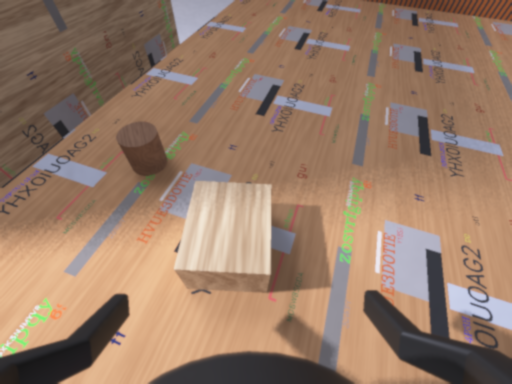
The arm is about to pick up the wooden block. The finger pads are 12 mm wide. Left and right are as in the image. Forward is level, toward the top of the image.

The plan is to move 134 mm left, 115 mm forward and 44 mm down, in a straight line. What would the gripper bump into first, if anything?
The wooden block

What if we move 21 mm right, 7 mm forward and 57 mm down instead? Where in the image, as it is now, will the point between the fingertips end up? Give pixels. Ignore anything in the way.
(279, 312)

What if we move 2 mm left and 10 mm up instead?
(242, 298)
